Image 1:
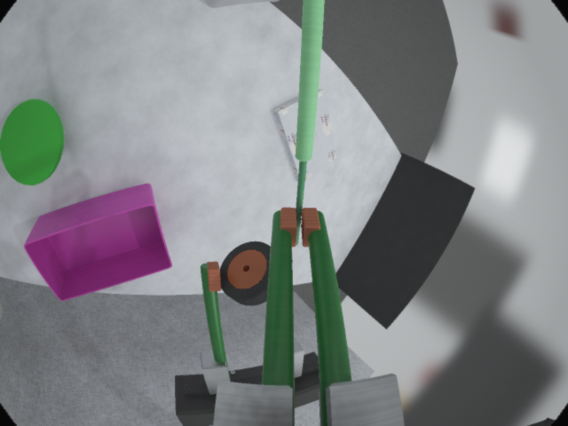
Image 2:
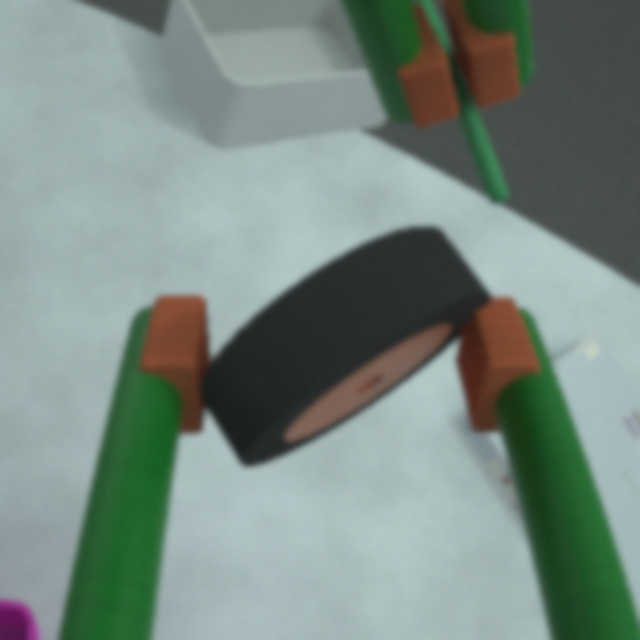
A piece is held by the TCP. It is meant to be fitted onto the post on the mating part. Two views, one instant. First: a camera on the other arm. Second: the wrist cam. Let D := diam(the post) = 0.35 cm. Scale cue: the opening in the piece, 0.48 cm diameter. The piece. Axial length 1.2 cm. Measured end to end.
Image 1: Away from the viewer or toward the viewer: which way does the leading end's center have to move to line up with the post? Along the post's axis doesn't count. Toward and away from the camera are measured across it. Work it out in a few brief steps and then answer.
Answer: Image 1: leading end at (246, 268), post at (295, 244)
Image 2: leading end at (323, 317), post at (500, 201)
Let g be the gap along the axis, d the offset away from image 1's camera, and s the offset to the right in image 1
s ≈ -31.7 mm
In image 1 it looks 19.3 mm out along the axis: 0.65 g - 0.75 d - 0.14 s = 19.3
In image 2 it looks 7.3 mm out along the axis: 0.92 g + 0.39 d + 0.07 s = 7.3
Solving: g = 13.7 mm, d = -7.9 mm
=> away

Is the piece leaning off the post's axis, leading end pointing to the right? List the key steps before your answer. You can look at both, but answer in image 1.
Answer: Leading end at (246, 268)
10 mm back along its center line: (252, 274)
If it were straight, that would be at (247, 276)
The difference has a component of 5.0 px to the right
At about 1.46 px/mm, that's 5.0 / 1.46 = 3.4 mm
Its back end leans asin(3.4 / 10) = 20° that way, so its leading end points to the left
=> no

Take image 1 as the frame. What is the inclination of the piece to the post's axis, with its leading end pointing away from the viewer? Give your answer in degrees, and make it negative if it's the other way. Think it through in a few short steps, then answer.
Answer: Leading end at (246, 268)
10 mm back along its center line: (252, 274)
If it were straight, that would be at (247, 276)
The difference has a component of 1.0 px away from the viewer
At about 1.24 px/mm, that's 1.0 / 1.24 = 0.8 mm
Its back end leans asin(0.8 / 10) = 5° that way, so its leading end points toward the viewer
=> -5
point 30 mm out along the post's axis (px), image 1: (292, 270)
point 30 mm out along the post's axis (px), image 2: (557, 376)
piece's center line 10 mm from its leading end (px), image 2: (361, 372)
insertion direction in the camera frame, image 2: [-0.20, -0.93, 0.31]
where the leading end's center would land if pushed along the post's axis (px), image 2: (303, 235)
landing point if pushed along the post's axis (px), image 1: (243, 255)

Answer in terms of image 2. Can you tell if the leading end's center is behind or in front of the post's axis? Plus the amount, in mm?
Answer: in front, 9.2 mm

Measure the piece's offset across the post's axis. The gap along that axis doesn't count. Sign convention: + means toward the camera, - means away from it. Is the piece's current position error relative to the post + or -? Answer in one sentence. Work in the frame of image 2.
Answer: The error is +.
